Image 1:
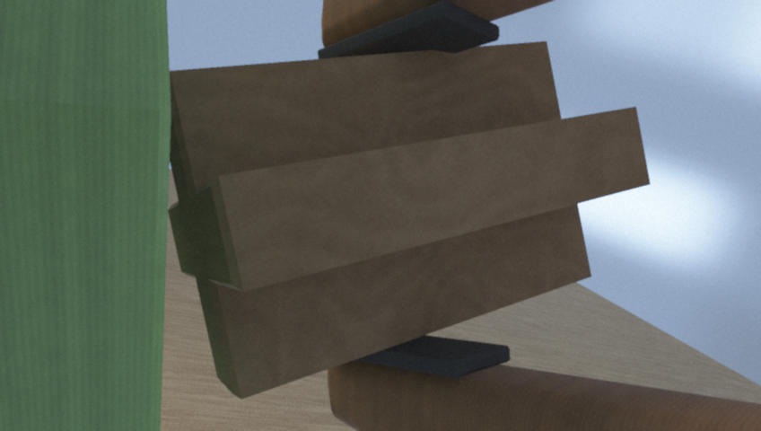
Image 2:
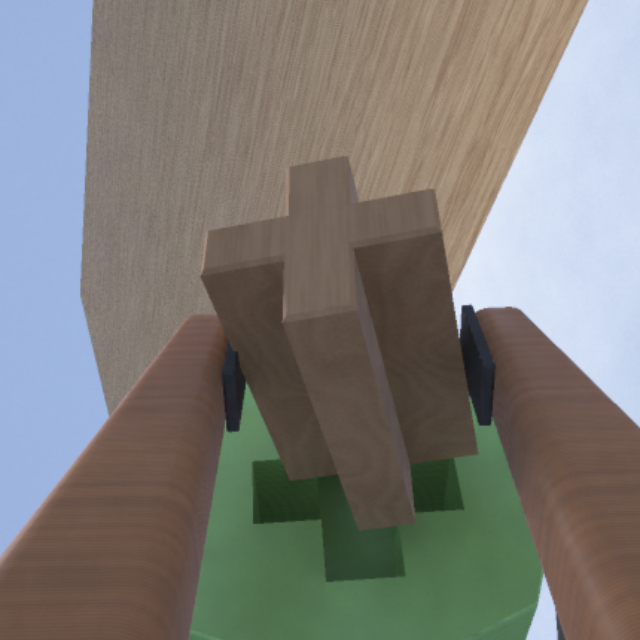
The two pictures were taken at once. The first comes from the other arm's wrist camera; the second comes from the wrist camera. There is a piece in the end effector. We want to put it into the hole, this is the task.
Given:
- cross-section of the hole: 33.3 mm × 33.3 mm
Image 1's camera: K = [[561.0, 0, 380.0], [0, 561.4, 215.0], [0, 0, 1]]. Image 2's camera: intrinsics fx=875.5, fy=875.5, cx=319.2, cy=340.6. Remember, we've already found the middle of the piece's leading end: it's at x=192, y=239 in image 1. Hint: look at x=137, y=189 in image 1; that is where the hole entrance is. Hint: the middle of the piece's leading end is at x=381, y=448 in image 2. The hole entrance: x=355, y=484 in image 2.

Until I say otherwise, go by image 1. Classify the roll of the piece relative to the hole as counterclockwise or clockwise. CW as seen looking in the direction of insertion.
clockwise

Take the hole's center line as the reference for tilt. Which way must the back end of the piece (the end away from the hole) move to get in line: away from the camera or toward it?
Toward it

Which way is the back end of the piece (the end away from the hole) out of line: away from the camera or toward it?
Away from the camera

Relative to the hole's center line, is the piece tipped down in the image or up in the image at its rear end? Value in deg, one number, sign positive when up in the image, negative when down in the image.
11

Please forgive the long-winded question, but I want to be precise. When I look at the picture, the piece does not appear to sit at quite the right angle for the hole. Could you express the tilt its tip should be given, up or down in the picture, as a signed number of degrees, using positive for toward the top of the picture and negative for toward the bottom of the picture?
+11°

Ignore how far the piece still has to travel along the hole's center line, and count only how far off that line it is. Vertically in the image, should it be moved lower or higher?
Higher

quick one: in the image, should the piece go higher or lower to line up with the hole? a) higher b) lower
a

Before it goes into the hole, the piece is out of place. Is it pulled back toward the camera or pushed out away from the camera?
Pushed out

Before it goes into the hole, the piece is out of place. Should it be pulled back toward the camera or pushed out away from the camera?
Pulled back

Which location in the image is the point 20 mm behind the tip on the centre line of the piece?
x=376, y=200

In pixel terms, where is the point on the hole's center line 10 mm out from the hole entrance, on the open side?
x=253, y=191

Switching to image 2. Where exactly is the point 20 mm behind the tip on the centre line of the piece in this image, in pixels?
x=357, y=366

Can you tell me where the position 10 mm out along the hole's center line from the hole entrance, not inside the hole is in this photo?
x=356, y=448

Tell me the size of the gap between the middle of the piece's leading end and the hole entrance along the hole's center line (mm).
4.9

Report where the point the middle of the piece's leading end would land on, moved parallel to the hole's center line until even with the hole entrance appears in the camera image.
x=381, y=465

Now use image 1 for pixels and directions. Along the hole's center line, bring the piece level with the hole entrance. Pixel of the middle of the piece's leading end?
x=136, y=240
